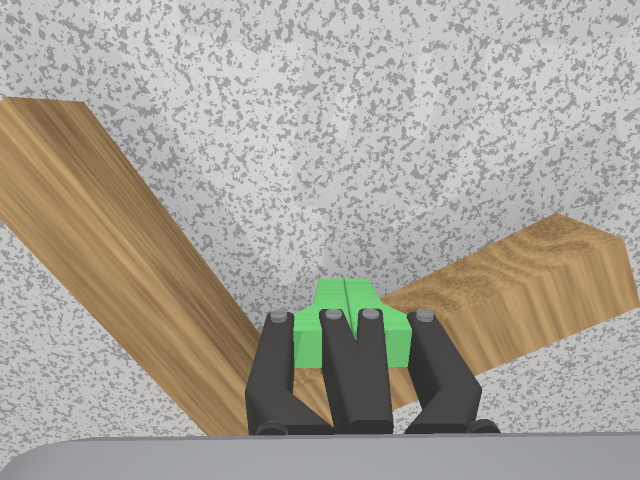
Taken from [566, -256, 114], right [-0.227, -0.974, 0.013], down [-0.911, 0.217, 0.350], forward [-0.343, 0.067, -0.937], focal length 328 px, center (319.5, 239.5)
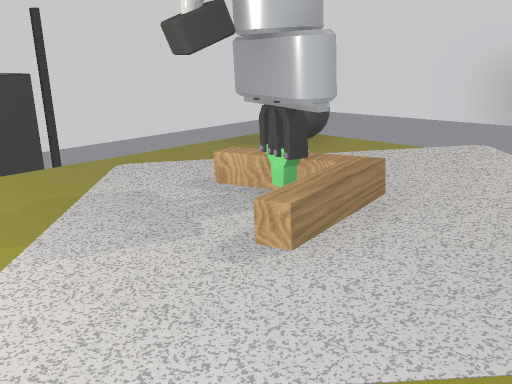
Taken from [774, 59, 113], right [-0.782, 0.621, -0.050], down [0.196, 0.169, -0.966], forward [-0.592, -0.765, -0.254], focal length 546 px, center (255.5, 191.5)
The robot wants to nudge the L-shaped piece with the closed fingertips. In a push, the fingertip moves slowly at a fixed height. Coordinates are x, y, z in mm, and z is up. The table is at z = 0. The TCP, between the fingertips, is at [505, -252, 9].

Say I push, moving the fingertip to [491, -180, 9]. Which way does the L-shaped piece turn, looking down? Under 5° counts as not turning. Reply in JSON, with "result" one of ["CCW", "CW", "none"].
{"result": "none"}

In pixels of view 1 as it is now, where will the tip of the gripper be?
[172, 363]

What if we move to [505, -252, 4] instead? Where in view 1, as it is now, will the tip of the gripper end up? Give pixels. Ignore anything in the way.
[342, 287]
